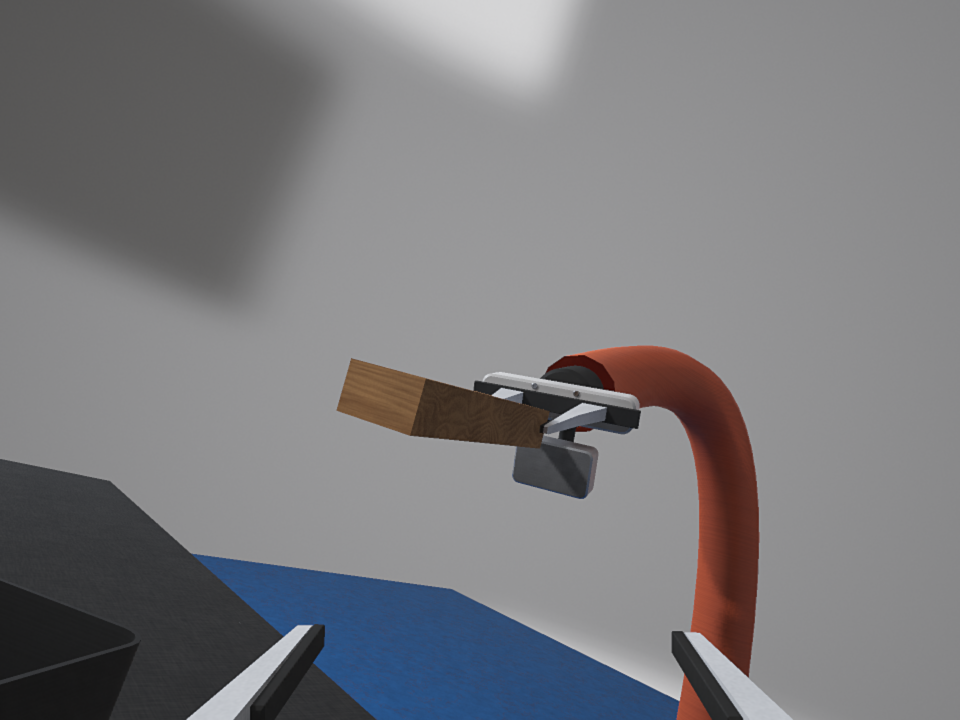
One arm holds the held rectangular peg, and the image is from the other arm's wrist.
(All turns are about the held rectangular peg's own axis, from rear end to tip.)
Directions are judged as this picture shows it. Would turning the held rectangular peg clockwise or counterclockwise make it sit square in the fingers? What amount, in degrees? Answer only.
Counterclockwise, 4°
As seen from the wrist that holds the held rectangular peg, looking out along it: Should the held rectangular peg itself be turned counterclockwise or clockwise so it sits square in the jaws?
Clockwise
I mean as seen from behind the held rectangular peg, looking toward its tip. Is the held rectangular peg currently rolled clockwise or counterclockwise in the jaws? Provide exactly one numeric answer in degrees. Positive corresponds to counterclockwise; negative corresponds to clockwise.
4
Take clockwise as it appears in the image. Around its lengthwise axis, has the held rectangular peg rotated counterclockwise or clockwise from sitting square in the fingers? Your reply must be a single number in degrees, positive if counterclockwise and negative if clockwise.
-4
